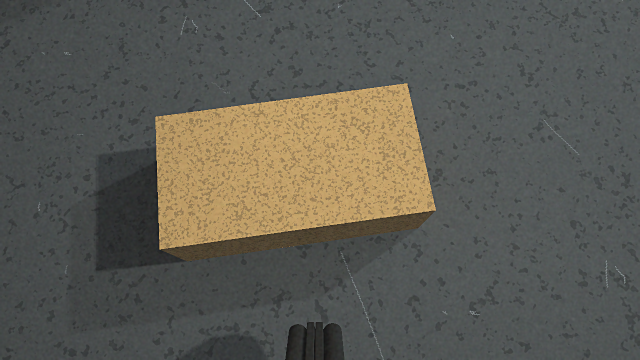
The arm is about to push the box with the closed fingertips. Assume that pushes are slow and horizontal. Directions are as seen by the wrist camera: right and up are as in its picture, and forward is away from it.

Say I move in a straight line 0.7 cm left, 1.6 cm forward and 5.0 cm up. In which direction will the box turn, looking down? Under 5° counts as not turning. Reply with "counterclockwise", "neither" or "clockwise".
neither
